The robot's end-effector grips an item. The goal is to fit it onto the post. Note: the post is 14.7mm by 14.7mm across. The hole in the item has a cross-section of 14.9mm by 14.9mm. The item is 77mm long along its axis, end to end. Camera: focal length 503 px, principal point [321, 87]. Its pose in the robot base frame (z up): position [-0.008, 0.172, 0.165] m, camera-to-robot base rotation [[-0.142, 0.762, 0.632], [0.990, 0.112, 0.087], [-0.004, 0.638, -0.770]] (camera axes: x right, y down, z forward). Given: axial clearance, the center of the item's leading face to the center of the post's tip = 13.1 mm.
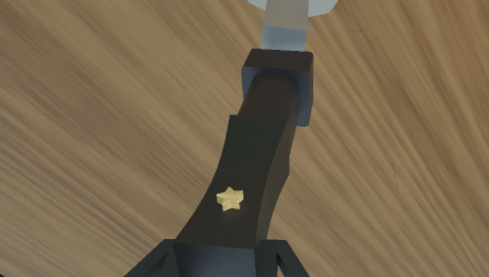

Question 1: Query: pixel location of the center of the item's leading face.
[282, 77]
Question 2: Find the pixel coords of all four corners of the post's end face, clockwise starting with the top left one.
[262, 25], [307, 30], [302, 66], [259, 61]
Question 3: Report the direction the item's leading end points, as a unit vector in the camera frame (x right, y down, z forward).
[0.09, -0.51, 0.85]
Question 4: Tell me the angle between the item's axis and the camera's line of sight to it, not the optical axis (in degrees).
31°
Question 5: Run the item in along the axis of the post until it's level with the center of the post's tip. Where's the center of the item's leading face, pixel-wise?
[284, 53]
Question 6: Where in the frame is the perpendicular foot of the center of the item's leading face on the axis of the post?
[280, 70]
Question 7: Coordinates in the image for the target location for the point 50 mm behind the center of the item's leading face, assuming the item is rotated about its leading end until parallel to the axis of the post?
[269, 204]
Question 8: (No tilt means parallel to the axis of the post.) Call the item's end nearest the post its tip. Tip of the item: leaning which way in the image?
Right
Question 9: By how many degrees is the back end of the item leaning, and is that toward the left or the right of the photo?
6°, toward the left.
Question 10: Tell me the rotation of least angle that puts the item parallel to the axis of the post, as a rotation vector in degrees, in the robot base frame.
[-6, 8, 0]
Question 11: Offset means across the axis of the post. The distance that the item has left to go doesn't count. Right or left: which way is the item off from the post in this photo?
It's off to the right.
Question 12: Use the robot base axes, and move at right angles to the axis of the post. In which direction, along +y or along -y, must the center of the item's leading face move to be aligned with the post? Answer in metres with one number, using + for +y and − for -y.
-0.001
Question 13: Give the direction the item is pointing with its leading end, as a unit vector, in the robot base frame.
[0.14, 0.11, -0.98]
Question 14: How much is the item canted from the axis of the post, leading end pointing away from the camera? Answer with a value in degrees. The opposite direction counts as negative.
8
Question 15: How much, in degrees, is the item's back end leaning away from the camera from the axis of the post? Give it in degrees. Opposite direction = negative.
-8
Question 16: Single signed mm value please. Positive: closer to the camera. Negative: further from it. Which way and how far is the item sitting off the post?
-3
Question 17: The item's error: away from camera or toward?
Away from the camera.
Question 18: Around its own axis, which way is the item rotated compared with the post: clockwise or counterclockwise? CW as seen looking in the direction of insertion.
Counterclockwise
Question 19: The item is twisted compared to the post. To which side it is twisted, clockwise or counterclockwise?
Counterclockwise
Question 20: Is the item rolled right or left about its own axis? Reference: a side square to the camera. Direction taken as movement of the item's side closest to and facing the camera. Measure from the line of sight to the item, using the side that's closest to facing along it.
Left
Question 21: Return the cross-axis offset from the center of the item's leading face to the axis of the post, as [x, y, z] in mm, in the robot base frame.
[-2.9, -0.9, 0.0]
